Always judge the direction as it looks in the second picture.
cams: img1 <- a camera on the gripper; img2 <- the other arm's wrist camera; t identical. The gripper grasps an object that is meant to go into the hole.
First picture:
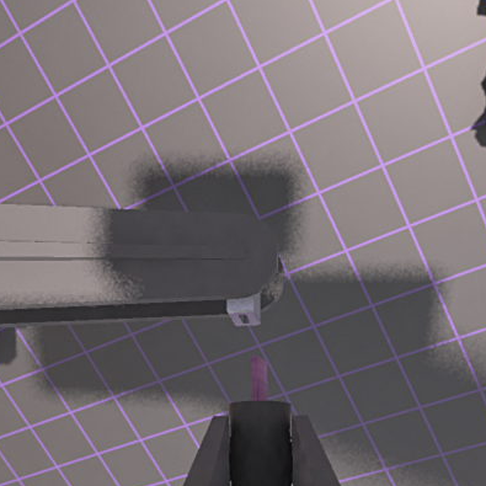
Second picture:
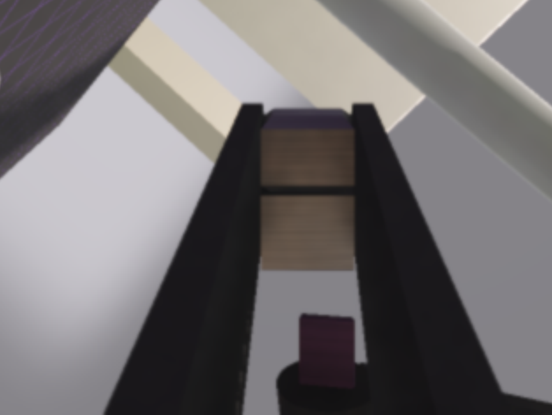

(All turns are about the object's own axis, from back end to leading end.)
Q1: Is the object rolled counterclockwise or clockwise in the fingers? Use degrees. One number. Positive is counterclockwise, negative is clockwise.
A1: -15
